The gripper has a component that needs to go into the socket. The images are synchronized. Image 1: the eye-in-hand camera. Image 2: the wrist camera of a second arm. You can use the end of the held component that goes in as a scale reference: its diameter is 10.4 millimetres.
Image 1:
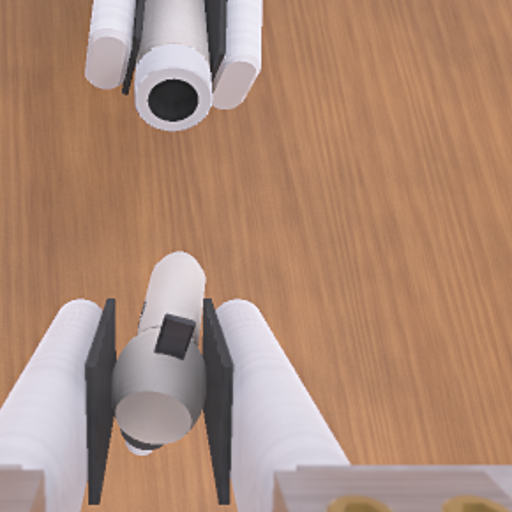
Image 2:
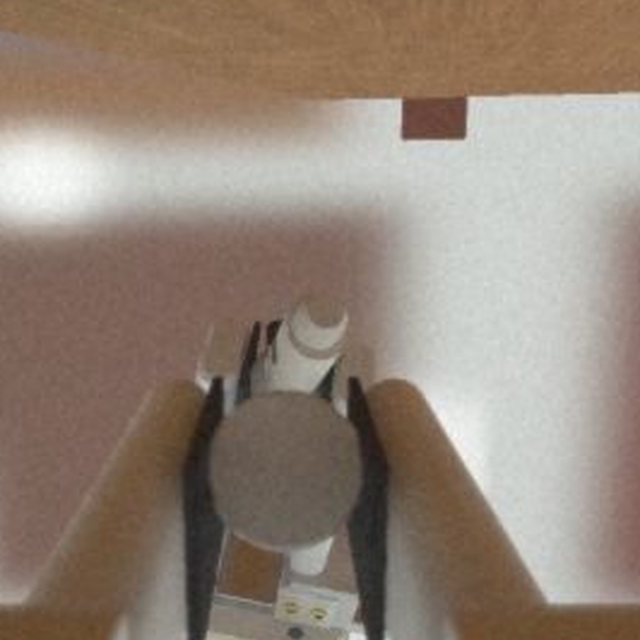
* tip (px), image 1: [180, 264]
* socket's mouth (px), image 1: [173, 101]
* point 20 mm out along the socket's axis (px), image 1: [174, 159]
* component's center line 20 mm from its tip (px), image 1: [171, 315]
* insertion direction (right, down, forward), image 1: [0.00, -0.79, 0.62]
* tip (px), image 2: [325, 311]
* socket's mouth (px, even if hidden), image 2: [285, 460]
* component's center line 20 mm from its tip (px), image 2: [305, 347]
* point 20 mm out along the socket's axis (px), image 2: [285, 457]
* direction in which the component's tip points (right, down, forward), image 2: [0.18, -0.37, -0.91]
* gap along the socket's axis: 25 mm
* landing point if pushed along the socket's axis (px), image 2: [332, 288]
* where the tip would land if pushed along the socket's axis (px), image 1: [178, 193]
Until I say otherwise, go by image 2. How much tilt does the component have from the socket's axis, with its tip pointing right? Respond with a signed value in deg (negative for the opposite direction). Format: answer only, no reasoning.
11
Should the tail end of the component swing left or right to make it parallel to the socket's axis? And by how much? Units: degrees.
right, 11°
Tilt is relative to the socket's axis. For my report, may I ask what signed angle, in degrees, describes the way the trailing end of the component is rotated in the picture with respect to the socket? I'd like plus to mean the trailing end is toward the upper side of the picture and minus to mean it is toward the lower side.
-15°
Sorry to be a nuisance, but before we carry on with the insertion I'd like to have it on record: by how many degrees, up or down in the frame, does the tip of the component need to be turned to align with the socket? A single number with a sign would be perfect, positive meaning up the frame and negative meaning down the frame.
-15°
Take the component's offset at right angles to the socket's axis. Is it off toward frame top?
Yes
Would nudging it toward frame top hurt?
Yes
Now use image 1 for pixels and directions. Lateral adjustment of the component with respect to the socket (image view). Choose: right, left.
Left
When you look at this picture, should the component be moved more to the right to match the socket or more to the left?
left
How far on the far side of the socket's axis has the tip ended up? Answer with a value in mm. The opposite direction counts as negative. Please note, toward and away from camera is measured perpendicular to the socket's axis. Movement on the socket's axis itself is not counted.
30
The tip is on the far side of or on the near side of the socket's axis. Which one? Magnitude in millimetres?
far side, 30 mm
